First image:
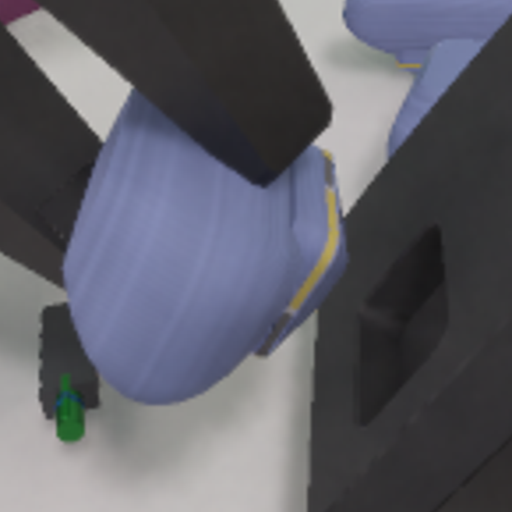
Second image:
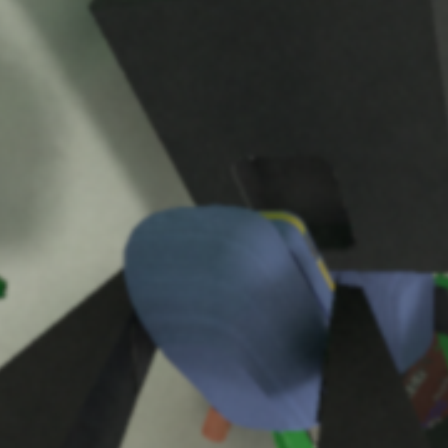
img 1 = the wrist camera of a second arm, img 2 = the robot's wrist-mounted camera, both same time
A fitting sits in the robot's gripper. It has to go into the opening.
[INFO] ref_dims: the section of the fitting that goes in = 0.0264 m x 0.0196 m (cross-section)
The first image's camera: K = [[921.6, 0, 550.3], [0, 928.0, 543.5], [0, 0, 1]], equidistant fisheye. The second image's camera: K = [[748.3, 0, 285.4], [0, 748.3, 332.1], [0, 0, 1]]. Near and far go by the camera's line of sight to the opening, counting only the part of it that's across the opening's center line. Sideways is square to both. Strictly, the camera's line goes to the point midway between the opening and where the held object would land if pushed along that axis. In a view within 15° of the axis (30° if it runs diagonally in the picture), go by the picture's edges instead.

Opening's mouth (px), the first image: [396, 319]
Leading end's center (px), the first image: [327, 264]
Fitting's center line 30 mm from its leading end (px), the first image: [118, 173]
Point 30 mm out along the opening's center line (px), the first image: [195, 217]
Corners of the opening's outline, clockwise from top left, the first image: [436, 213], [448, 333], [355, 436], [356, 309]
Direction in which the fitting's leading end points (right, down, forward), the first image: [0.74, 0.25, 0.62]
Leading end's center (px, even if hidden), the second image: [276, 237]
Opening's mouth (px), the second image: [296, 207]
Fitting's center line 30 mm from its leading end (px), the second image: [233, 379]
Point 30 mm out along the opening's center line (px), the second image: [256, 332]
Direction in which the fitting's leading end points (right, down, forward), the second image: [0.24, -0.86, 0.44]
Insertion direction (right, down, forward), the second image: [0.24, -0.83, 0.51]
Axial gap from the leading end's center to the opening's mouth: 11.1 mm
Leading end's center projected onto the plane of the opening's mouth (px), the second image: [291, 193]
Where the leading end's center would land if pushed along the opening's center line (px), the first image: [396, 301]

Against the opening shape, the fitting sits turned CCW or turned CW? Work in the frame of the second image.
CCW

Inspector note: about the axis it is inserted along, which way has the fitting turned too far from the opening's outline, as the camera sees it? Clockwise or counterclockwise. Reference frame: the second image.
counterclockwise

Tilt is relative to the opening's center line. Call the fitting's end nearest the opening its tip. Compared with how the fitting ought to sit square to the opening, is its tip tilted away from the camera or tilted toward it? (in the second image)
Toward it

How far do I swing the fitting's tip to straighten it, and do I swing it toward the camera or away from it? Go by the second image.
4°, away from the camera

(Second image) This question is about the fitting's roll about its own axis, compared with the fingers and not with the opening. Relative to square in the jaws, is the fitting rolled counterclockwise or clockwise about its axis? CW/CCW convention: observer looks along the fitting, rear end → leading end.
Counterclockwise

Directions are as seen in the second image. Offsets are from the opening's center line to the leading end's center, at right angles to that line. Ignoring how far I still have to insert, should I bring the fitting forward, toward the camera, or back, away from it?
I should bring it back.

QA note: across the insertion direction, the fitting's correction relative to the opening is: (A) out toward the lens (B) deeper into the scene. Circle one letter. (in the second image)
B
